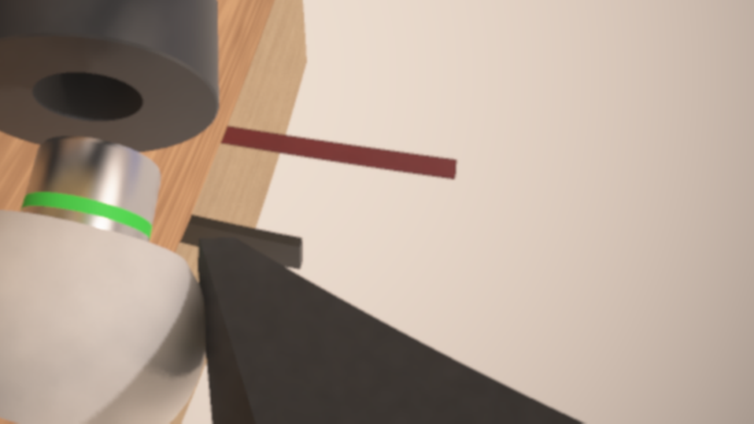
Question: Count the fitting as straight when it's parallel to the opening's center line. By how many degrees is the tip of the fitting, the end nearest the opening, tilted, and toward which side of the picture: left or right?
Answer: 8° to the right
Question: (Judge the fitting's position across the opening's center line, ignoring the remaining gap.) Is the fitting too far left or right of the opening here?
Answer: right
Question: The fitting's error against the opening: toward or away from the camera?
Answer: Toward
